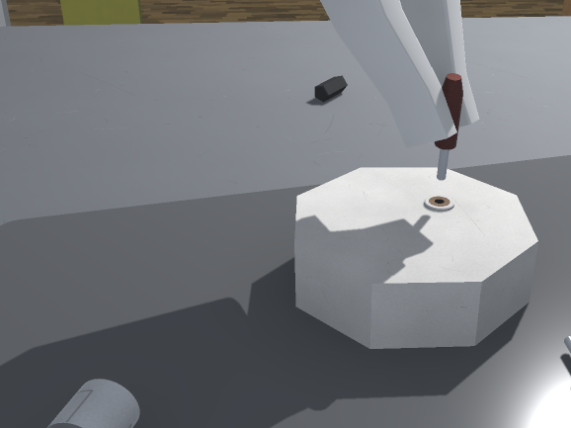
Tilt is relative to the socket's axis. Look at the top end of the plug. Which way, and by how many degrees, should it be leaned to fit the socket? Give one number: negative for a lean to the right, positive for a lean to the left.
+2.4°

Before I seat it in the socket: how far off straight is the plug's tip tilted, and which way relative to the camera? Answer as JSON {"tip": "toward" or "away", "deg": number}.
{"tip": "away", "deg": 8.4}
